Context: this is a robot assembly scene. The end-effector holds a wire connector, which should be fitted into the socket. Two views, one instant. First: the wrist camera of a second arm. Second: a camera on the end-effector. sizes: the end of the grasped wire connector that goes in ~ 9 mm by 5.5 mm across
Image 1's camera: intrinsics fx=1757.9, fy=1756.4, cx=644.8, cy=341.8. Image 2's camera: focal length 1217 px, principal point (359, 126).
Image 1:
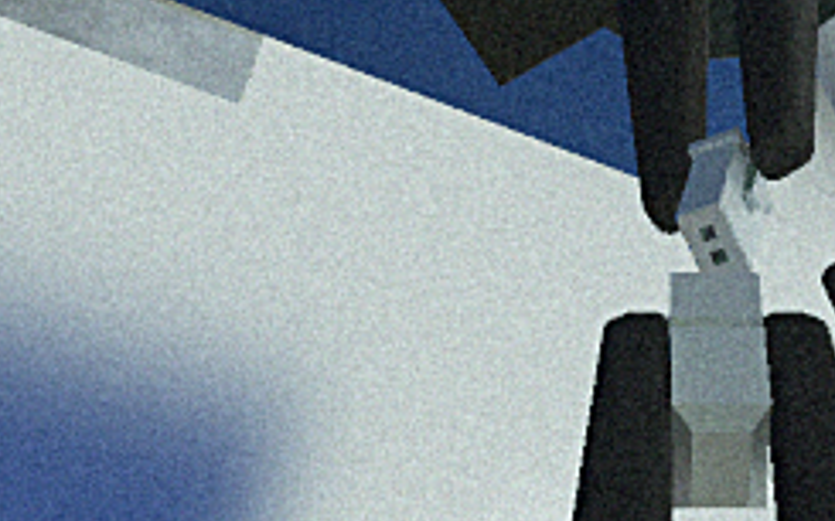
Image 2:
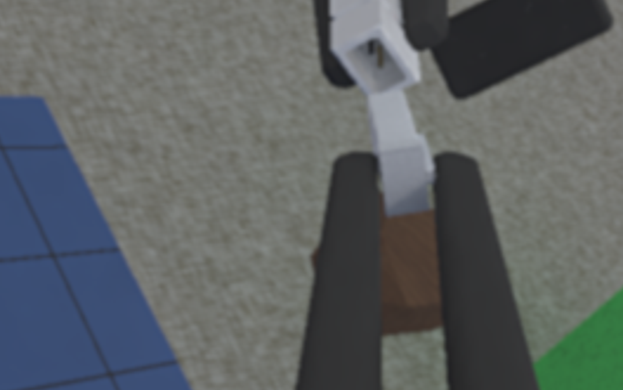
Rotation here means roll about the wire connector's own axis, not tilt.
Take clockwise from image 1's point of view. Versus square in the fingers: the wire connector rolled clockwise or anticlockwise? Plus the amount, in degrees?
clockwise, 7°
